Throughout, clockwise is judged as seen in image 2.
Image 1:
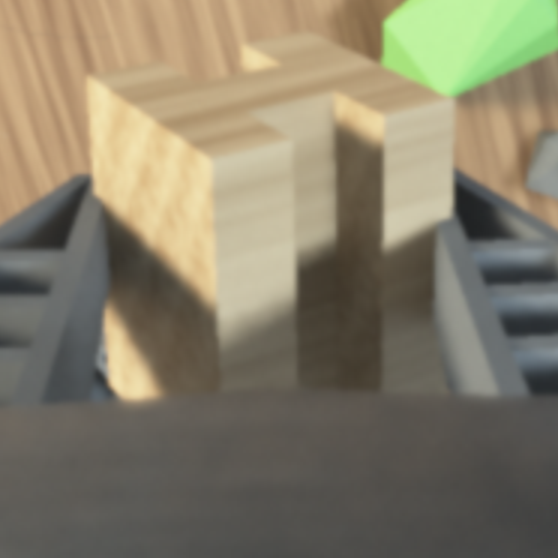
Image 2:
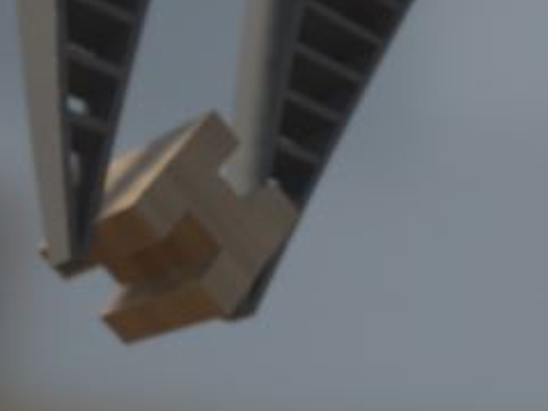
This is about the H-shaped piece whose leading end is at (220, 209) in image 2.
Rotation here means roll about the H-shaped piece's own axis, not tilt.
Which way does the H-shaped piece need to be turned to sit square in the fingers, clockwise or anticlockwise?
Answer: anticlockwise
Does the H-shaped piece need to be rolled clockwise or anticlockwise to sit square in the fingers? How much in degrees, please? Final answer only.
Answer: anticlockwise, 30°
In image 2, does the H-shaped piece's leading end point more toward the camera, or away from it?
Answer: toward
